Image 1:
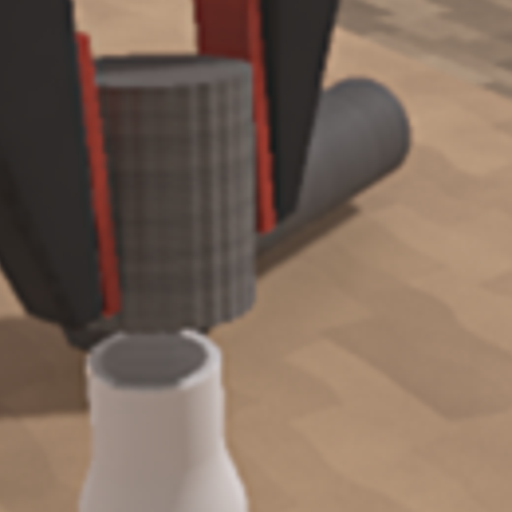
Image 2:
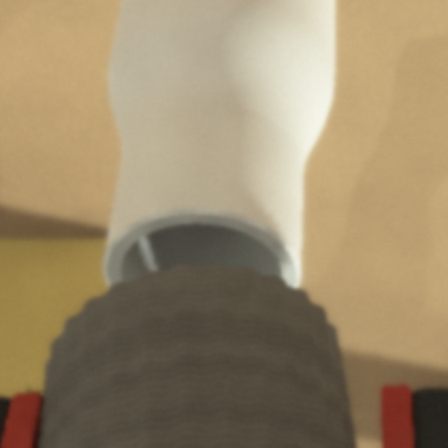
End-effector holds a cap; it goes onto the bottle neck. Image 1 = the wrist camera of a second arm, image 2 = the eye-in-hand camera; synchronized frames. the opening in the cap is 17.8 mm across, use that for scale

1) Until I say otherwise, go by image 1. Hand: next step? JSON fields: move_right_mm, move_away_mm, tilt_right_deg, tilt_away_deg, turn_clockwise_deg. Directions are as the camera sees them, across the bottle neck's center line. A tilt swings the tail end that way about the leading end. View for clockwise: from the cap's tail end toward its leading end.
{"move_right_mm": -1.0, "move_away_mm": 0.9, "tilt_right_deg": -1, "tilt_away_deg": -9, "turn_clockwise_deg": 0}

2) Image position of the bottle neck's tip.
(153, 357)

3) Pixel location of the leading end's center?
(158, 303)

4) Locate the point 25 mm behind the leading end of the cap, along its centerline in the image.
(151, 89)

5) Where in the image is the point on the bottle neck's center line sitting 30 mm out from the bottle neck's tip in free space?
(139, 119)

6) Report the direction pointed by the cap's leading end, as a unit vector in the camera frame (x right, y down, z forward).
[0.01, 0.95, 0.31]

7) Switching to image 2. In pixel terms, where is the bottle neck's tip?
(201, 275)

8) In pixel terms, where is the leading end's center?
(195, 368)

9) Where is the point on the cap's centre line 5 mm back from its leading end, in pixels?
(197, 423)

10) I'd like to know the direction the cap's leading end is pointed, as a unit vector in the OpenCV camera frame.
[-0.13, -0.53, 0.84]

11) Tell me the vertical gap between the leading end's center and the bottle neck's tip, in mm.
8 mm

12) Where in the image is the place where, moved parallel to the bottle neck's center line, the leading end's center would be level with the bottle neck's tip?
(203, 286)

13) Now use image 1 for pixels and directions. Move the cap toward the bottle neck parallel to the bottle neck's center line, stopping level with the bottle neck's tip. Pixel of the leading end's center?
(161, 360)
